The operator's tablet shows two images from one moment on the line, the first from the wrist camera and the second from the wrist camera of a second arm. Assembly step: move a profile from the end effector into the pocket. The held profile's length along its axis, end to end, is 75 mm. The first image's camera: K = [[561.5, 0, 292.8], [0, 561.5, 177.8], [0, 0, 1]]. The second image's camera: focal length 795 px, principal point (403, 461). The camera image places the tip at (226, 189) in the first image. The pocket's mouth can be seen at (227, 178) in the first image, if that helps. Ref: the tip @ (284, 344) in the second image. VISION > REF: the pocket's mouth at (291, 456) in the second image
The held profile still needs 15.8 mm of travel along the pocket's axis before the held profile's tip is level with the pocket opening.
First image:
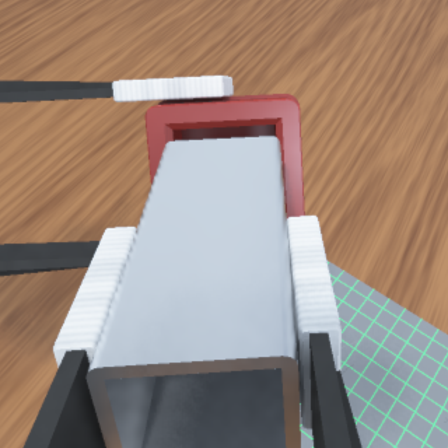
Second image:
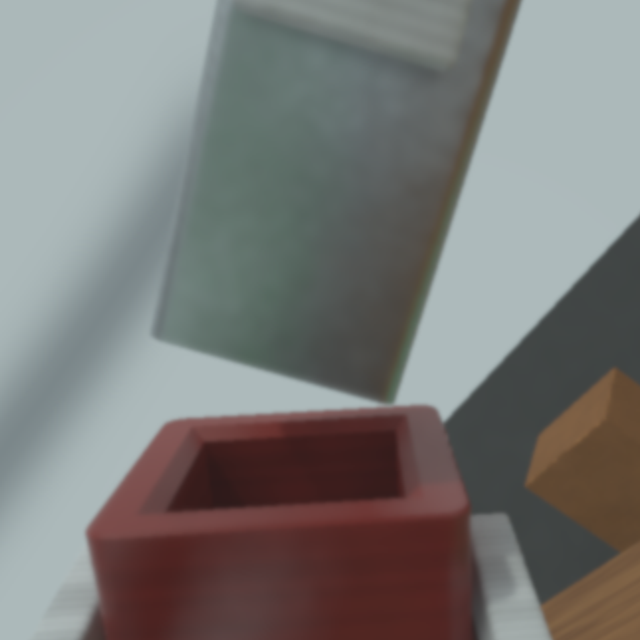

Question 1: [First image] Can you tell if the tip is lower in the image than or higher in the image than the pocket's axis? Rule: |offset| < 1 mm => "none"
none

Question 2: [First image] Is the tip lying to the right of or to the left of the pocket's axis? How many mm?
0.8 mm right

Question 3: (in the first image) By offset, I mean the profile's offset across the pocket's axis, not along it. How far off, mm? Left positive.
-0.8 mm

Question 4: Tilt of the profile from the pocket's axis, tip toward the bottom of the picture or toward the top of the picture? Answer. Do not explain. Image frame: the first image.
up

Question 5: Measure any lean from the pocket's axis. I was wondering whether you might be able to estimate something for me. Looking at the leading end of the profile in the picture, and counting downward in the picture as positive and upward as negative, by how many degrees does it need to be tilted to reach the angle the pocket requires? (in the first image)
+20°

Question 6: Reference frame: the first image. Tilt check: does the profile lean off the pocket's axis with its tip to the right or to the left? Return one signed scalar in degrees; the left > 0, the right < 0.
0
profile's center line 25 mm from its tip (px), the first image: (221, 242)
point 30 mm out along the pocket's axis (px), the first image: (220, 197)
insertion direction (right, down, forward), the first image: [-0.06, -0.15, 0.99]
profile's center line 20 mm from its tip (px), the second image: (323, 194)
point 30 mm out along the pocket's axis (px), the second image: (270, 236)
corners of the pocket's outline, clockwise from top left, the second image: (202, 429), (395, 418), (406, 492), (156, 507)
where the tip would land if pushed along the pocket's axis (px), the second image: (295, 454)
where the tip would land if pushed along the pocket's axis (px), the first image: (230, 180)

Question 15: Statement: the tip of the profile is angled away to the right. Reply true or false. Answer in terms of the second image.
false

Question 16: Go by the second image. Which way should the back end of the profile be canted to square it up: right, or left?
It should be canted left.
